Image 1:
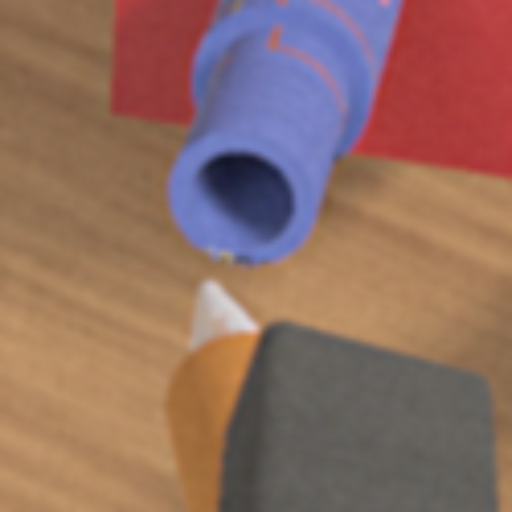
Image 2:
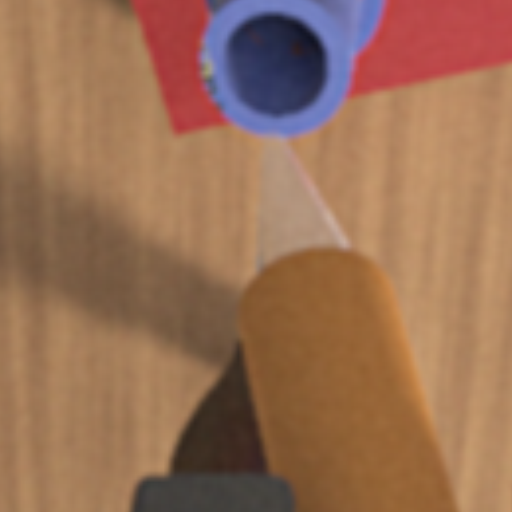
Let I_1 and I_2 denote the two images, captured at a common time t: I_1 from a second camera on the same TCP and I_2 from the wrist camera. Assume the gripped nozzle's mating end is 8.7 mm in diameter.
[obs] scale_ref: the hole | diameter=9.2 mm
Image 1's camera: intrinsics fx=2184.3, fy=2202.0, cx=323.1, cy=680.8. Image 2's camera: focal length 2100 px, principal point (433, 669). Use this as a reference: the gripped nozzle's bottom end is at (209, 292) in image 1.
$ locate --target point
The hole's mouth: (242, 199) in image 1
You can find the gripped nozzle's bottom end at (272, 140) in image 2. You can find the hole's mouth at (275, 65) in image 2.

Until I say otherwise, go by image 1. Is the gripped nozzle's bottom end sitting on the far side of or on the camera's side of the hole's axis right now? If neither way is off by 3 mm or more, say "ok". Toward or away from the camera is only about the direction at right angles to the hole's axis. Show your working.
Image 1: tip at (209, 292), hole at (242, 199)
Image 2: tip at (272, 140), hole at (275, 65)
Let g be the gap along the axis, d the offset away from image 1's camera, and s the offset to the right in image 1
s ≈ 0.0 mm
In image 1 it looks 7.7 mm out along the axis: 0.5 g + 0.86 d = 7.7
In image 2 it looks 1.1 mm across the axis (right is positive): -0.97 d + 0.26 s = 1.1
Solving: g = 17.4 mm, d = -1.1 mm
So: ok
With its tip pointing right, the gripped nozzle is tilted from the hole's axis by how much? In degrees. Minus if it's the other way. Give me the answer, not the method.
-14
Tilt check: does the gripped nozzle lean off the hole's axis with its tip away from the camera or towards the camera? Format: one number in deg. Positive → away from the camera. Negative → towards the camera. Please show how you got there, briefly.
Tip at (209, 292)
10 mm back along its center line: (225, 343)
If it were straight, that would be at (185, 359)
The difference has a component of 24.7 px towards the camera
At about 10.96 px/mm, that's 24.7 / 10.96 = 2.3 mm
Its rear end leans asin(2.3 / 10) = 13° that way, so its tip points away from the camera
So: 13
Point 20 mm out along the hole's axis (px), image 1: (198, 322)
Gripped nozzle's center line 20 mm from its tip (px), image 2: (314, 304)
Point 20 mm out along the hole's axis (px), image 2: (254, 154)
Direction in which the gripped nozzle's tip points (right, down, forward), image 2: [-0.20, -0.75, 0.63]
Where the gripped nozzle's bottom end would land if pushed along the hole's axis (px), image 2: (289, 65)
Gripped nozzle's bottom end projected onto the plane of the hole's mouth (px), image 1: (246, 188)
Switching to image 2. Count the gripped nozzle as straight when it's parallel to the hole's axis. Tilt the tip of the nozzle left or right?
Right
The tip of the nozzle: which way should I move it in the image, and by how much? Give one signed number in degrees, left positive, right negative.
-16°
